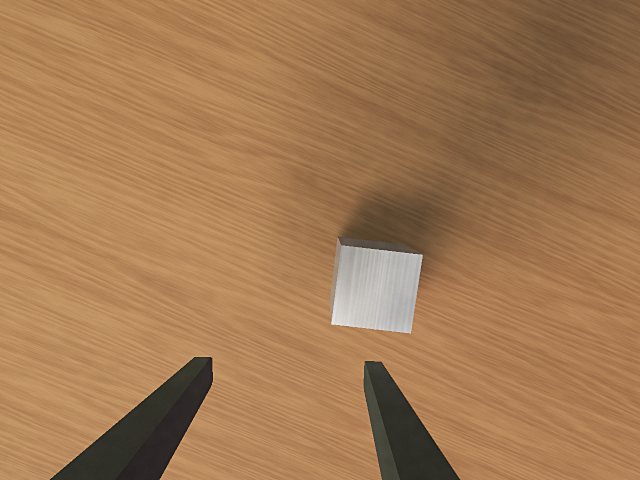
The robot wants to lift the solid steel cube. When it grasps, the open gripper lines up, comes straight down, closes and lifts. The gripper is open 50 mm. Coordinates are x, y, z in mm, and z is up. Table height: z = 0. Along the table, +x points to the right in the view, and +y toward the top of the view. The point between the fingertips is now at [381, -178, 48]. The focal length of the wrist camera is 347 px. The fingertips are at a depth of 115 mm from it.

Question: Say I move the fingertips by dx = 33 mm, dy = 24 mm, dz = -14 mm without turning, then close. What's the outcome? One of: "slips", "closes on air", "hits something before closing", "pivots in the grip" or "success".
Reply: closes on air

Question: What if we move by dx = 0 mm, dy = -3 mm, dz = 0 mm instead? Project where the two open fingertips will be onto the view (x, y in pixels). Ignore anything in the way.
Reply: [213, 377] and [363, 381]
